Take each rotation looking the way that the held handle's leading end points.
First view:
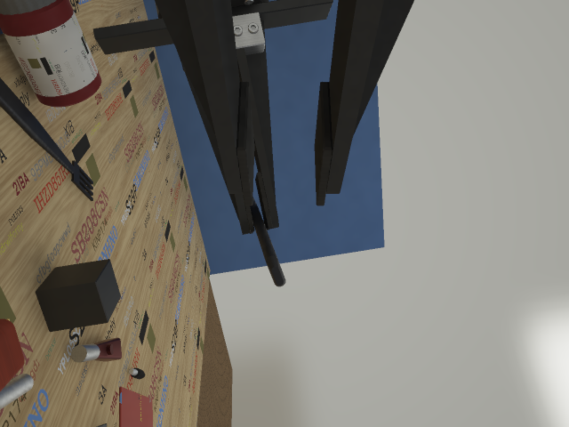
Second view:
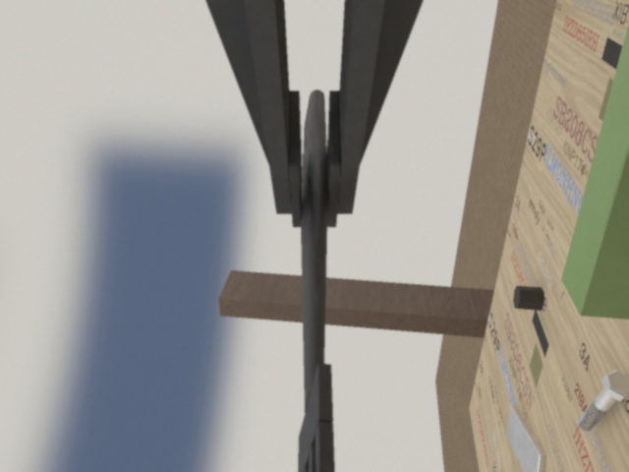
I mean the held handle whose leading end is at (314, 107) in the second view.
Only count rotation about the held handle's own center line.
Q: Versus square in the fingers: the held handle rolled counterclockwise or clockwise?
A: Clockwise
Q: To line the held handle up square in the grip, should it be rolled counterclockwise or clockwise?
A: Counterclockwise
